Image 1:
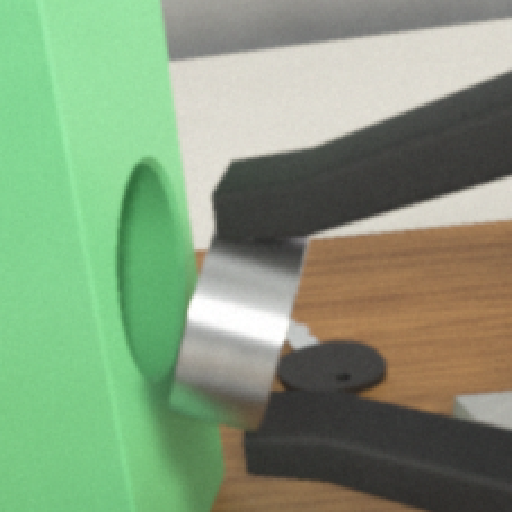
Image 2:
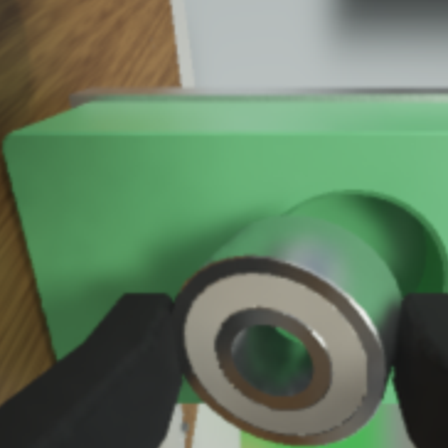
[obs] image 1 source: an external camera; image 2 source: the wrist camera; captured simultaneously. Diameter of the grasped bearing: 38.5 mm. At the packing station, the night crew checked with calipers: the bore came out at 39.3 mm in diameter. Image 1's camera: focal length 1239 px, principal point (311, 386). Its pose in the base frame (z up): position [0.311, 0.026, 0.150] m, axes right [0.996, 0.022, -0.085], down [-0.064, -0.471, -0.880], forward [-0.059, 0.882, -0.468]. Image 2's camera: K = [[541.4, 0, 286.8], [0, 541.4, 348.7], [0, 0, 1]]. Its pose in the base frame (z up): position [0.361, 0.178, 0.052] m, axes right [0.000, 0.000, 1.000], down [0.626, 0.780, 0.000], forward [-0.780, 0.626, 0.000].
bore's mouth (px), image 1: (154, 270)
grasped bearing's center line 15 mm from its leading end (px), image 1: (273, 333)
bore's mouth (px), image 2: (346, 294)
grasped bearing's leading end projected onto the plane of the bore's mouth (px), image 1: (161, 313)
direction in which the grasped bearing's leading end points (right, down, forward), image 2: [0.33, -0.55, 0.77]
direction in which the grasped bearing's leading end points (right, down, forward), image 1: [-0.97, -0.25, -0.05]
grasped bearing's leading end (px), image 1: (196, 312)
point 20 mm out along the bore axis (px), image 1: (259, 268)
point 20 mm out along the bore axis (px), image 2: (358, 344)
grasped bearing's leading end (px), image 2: (302, 311)
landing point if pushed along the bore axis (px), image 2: (301, 296)
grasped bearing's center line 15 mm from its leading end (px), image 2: (275, 355)

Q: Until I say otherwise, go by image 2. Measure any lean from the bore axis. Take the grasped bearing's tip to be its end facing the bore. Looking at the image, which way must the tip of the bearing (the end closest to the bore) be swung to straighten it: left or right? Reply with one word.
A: left

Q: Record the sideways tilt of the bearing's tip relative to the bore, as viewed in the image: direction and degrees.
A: Right, 19.7°
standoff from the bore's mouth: 6.6 mm

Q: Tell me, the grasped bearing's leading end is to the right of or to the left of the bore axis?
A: left

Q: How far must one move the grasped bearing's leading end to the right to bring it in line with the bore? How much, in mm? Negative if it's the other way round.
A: 9.0

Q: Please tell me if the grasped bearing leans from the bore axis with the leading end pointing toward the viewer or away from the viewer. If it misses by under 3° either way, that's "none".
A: none

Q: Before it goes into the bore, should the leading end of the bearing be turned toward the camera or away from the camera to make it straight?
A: away
